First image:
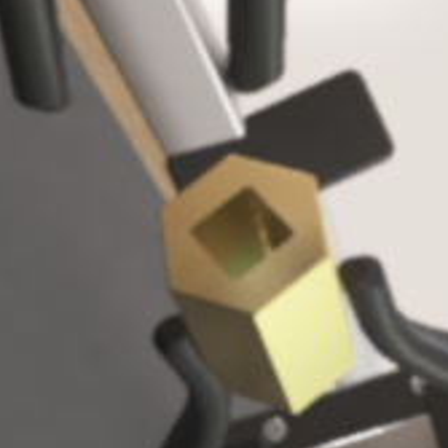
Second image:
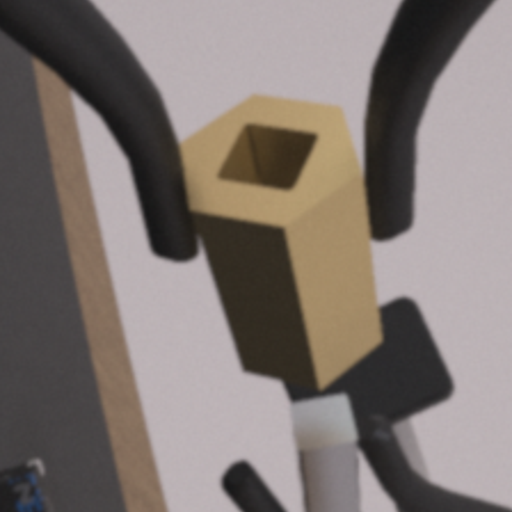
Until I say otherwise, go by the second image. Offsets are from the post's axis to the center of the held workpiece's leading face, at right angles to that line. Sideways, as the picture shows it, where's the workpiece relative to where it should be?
Too far left
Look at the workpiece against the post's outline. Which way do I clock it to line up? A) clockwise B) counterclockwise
B
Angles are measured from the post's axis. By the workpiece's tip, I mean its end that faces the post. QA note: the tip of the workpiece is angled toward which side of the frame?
Right
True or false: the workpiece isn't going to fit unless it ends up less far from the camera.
True
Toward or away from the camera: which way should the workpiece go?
Toward the camera
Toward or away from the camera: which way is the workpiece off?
Away from the camera
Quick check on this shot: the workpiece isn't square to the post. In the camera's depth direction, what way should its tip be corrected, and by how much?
Toward the camera, 6°
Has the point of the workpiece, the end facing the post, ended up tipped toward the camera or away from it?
Away from it
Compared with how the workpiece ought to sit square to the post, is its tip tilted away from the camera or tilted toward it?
Away from the camera
